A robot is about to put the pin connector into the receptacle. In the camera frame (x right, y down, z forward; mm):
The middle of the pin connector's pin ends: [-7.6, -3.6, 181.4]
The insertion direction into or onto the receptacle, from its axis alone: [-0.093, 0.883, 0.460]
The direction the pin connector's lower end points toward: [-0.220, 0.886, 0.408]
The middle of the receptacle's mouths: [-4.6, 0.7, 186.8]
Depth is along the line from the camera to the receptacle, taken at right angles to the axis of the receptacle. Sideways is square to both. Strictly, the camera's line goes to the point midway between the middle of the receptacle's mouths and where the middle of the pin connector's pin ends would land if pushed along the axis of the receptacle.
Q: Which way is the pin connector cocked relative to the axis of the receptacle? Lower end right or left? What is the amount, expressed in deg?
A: Left, 7°
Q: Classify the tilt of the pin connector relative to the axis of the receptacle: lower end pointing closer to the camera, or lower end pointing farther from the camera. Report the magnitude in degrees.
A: Closer, 3°
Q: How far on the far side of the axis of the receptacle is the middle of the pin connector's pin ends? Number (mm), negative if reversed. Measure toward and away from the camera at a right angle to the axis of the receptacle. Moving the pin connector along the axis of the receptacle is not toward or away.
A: -2.9
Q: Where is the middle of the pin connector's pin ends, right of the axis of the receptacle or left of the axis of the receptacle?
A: Left
